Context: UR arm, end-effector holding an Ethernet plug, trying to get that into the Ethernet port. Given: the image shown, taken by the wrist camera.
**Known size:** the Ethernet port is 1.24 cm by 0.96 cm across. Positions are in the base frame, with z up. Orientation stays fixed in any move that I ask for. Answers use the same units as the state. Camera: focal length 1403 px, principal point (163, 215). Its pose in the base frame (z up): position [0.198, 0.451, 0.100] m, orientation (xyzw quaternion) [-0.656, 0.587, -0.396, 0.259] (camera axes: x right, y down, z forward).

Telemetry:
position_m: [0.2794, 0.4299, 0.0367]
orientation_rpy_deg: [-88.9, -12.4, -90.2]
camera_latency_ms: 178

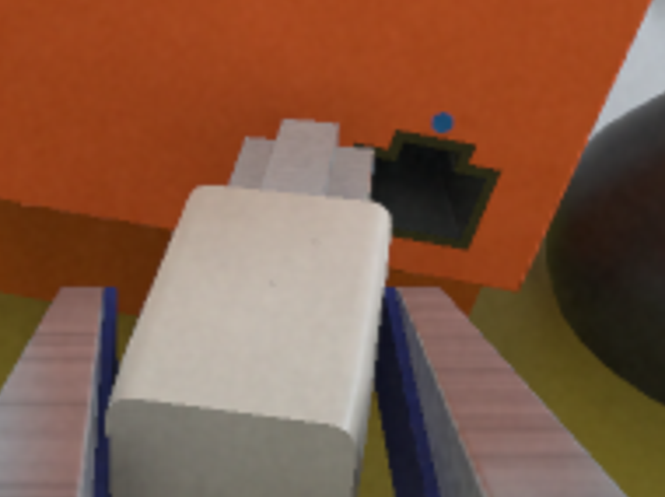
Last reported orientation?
[-88.9, -12.4, -90.2]
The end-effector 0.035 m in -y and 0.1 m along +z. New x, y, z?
[0.2794, 0.3949, 0.1367]
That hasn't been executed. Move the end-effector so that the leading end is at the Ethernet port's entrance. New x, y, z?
[0.2837, 0.4182, 0.0337]
